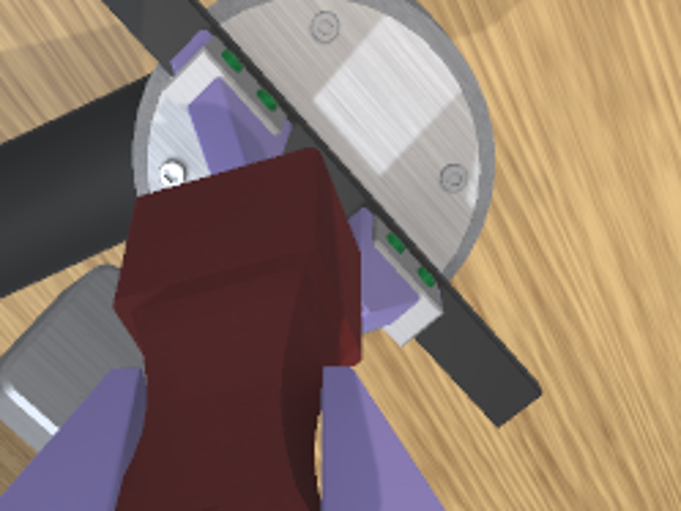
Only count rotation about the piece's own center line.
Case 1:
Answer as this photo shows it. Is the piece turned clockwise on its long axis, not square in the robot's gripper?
No
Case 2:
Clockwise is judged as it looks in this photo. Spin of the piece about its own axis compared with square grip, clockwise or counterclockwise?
Counterclockwise
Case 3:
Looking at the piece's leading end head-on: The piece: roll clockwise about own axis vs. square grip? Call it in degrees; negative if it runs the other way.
18
